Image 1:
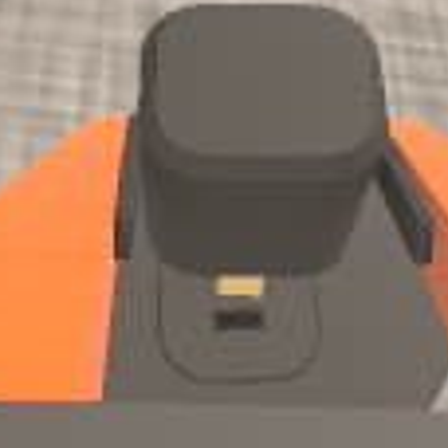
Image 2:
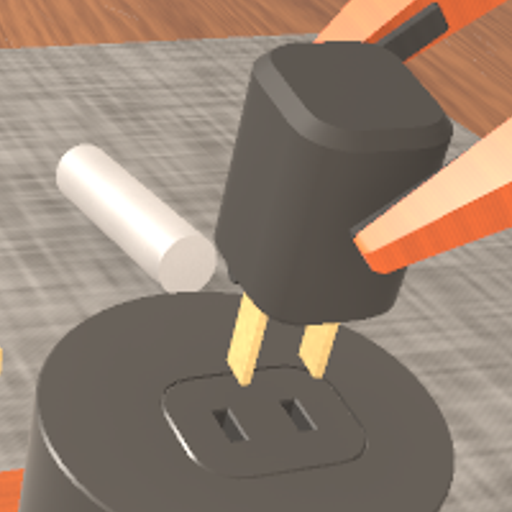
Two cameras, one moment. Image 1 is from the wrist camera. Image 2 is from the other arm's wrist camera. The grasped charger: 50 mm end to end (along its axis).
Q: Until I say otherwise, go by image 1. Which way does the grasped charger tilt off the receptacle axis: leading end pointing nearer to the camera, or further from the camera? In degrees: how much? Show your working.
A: If it were straight, the grasped charger would be seen about 23° from end-on
It's seen about 23° from end-on
Its back end leans 23 - 23 = 0°
Final answer: 0°

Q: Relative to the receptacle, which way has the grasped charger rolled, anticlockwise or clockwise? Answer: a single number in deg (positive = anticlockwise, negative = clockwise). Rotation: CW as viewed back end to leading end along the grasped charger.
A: -3

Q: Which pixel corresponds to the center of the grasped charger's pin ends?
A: [238, 252]

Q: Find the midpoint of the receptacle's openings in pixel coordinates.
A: [235, 281]

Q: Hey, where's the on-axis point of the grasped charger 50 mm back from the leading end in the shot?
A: [262, 78]

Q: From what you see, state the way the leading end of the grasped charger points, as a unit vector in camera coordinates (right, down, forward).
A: [0.04, 0.57, 0.82]

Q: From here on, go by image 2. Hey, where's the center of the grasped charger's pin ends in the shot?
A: [274, 370]

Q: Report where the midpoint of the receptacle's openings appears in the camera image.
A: [264, 419]

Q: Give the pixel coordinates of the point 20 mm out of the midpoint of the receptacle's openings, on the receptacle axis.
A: [291, 322]

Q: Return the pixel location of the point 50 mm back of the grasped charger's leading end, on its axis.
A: [354, 85]

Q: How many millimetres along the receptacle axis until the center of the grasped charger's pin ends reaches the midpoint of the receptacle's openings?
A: 10.5 mm

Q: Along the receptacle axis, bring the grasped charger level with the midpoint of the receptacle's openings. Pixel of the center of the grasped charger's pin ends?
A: [259, 420]

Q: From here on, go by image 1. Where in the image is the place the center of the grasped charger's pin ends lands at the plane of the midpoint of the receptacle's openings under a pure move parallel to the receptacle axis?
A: [234, 277]
